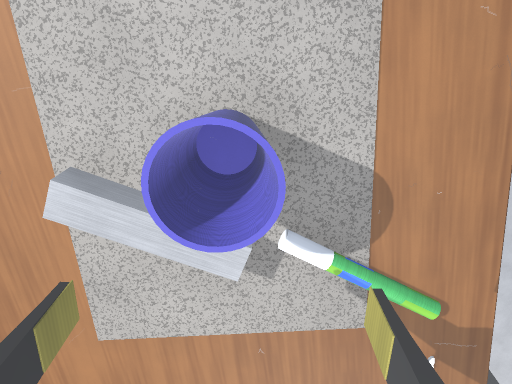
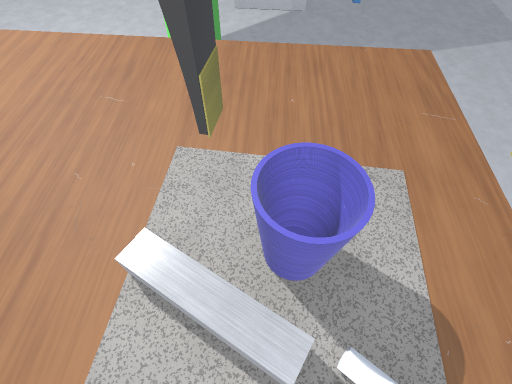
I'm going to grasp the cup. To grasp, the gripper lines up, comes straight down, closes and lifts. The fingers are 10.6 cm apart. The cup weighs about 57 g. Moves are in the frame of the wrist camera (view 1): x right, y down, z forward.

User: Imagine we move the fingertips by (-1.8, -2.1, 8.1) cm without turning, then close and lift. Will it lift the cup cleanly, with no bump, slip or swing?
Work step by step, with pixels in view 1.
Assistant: Open fingertips: (111, 224) and (295, 228)
Their height above the table: 6.6 cm
Way in: clear.
The fingers overlap it by 2.5 cm from their tips.
They meet a corner or a slope.
That's too steep for friction to hold.
Answer: No.

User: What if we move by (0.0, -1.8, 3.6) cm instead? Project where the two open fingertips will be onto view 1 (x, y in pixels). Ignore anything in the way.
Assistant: (113, 238) and (344, 243)

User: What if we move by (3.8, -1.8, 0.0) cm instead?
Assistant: (179, 249) and (469, 255)

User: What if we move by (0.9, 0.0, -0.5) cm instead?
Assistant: (95, 303) and (396, 310)

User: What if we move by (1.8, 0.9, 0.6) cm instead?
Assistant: (131, 319) and (409, 324)

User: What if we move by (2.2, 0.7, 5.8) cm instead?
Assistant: (171, 280) and (376, 285)

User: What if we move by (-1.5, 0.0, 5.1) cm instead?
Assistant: (94, 270) and (307, 275)

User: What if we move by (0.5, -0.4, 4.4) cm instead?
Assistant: (129, 265) and (349, 270)
